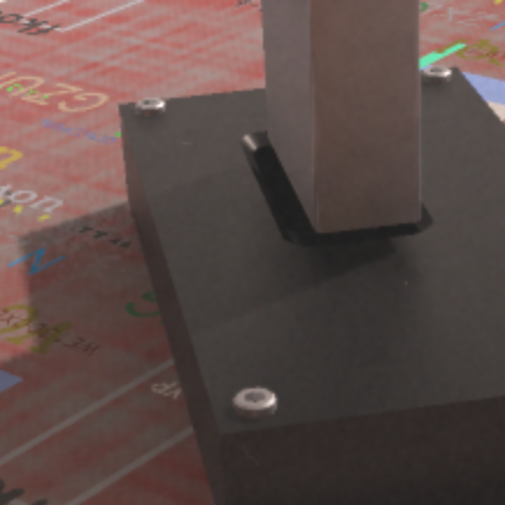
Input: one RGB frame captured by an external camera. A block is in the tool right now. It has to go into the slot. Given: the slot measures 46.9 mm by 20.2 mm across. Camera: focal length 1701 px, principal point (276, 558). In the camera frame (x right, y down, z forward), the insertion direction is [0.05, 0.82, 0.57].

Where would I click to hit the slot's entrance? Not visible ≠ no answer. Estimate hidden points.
(331, 179)
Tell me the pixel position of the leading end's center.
(339, 175)
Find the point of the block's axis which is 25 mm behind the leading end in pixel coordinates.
(335, 21)
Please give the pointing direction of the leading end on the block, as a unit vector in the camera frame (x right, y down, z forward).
[0.05, 0.82, 0.57]
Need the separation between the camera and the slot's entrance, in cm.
29.2 cm
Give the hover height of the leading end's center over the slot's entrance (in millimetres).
3.7 mm
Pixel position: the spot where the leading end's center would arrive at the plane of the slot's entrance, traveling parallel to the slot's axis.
(340, 197)
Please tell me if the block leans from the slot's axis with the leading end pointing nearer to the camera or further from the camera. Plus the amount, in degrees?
0 degrees
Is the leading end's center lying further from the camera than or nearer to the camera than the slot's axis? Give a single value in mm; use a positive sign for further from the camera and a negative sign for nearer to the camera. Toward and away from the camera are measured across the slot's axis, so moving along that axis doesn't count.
-7.6
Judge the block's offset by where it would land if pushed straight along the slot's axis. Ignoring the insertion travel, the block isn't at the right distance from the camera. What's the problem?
It's too close to the camera.
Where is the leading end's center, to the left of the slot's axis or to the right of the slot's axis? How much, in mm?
right, 1.4 mm
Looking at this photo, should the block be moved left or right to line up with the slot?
It should be moved left.
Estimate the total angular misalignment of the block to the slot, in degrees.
0 degrees
